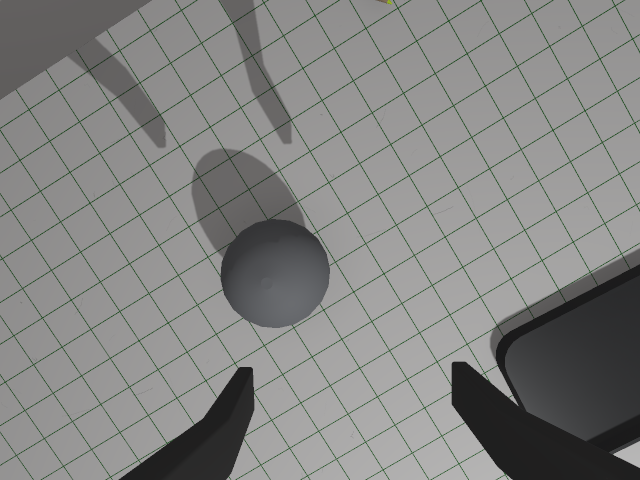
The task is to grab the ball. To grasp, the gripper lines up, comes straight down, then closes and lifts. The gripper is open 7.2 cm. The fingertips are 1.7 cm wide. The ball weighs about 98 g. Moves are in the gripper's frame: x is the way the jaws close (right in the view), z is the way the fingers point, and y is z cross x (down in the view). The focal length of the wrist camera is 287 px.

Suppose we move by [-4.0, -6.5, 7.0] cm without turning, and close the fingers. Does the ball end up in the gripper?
No

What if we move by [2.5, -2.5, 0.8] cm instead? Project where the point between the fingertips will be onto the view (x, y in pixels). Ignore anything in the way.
[413, 311]

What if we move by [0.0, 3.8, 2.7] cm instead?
[347, 432]

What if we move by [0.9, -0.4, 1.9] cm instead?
[367, 351]

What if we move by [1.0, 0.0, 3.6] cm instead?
[365, 344]
